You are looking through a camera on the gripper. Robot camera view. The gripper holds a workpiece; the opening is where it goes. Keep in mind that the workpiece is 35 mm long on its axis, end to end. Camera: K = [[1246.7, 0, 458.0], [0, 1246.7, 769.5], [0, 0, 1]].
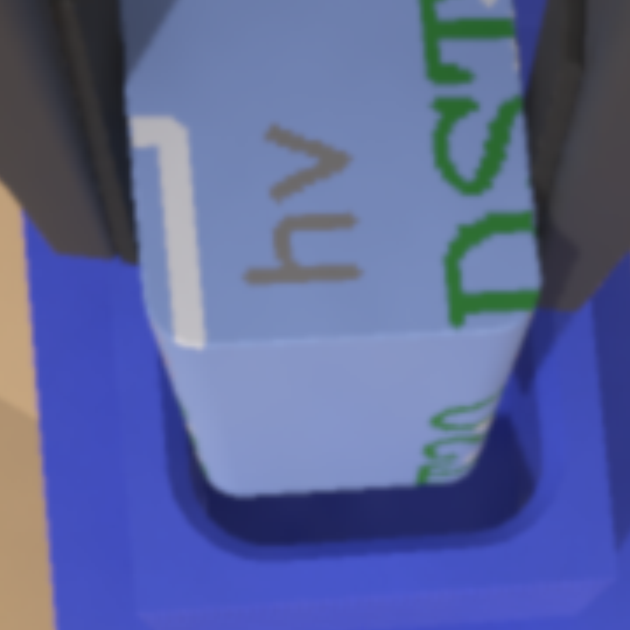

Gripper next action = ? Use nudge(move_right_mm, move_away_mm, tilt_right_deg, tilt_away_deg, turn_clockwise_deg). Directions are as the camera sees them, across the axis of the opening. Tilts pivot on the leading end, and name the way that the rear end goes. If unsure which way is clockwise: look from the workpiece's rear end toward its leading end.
nudge(2.5, 0.1, 0, 0, 0)
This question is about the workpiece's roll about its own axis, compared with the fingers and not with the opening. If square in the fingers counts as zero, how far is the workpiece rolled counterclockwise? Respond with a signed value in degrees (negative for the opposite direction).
9
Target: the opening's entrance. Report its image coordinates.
(356, 311)
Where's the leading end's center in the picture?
(328, 306)
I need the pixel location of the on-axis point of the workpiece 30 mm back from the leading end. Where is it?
(326, 121)
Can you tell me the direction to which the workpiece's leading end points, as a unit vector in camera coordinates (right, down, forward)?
[-0.10, 0.05, 0.99]
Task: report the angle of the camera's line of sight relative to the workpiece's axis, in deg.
23 degrees
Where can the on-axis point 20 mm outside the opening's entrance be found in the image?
(360, 203)
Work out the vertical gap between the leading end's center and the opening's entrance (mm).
1 mm
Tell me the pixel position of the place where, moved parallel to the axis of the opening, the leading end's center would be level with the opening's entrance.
(328, 311)
